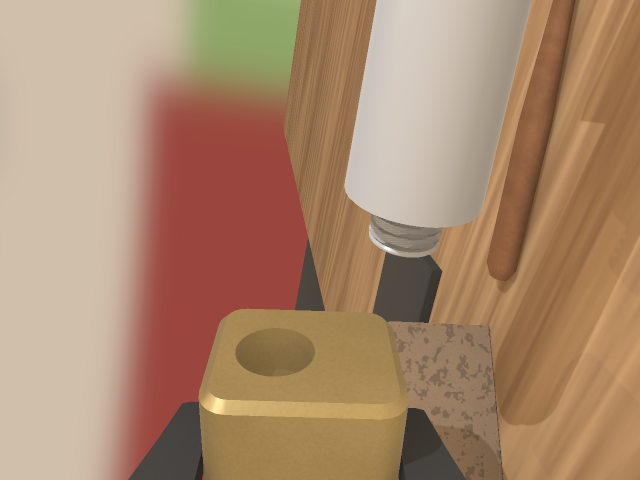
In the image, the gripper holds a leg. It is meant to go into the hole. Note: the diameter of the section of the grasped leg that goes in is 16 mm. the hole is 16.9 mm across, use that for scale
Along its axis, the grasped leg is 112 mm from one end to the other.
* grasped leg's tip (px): (403, 239)
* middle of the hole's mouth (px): (275, 350)
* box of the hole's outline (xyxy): [235, 328, 314, 376]
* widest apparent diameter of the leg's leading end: 66 px
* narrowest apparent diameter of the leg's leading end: 32 px
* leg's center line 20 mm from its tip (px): (420, 154)
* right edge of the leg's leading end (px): (435, 243)
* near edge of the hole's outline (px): (269, 376)
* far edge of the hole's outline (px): (280, 328)
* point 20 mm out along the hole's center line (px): (275, 267)
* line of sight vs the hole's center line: 53.3 degrees
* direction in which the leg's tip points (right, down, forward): [-0.10, 0.85, 0.51]
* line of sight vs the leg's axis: 60.5 degrees

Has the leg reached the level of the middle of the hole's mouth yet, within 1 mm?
no
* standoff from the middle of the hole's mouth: 20.5 mm
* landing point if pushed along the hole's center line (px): (393, 318)
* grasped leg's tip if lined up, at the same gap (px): (275, 265)

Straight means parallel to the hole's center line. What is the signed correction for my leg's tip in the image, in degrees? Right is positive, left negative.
3.7°

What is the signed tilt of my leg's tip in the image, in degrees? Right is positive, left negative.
-3.7°

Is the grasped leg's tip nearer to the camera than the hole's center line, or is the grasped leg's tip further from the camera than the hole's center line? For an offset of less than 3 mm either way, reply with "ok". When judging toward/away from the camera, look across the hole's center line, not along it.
further

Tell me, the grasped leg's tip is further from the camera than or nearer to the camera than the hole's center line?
further

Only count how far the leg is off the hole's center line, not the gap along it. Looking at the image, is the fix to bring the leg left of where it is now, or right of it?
The fix is to bring it left.

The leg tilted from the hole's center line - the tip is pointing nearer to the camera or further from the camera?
further
